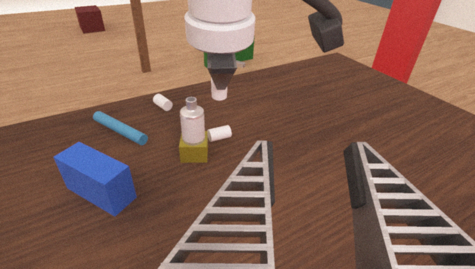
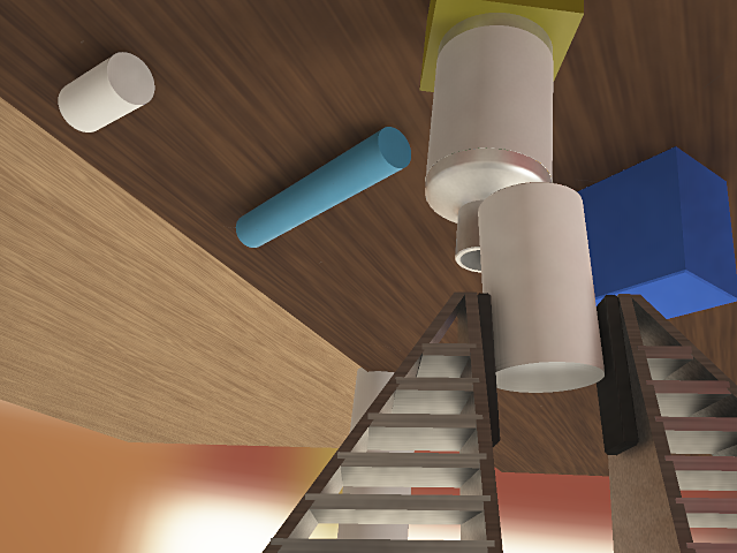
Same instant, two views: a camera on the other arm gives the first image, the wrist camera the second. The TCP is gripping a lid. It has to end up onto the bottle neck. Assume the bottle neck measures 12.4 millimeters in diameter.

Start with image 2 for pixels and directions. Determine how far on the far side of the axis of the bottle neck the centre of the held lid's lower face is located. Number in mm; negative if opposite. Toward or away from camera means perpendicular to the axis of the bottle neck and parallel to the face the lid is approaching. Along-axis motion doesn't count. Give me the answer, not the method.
-31.5
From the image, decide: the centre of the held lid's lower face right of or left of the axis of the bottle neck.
Right
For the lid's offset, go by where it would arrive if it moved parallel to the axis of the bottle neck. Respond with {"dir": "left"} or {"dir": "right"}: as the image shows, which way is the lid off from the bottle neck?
{"dir": "right"}
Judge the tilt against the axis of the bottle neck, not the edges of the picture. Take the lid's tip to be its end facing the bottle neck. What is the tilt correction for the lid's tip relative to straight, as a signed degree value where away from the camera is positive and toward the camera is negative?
+2°
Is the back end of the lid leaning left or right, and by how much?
Right, 6°
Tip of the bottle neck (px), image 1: (191, 99)
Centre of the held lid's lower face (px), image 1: (219, 96)
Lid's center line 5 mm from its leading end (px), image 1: (219, 92)
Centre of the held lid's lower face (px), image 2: (529, 207)
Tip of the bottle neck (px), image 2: (483, 260)
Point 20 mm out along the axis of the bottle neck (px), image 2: (479, 348)
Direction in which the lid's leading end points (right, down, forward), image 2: [0.01, -0.92, 0.40]
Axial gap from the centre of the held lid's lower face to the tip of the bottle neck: 5.2 mm
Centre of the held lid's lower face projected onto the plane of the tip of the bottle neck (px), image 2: (530, 181)
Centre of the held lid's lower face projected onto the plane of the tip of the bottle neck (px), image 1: (219, 100)
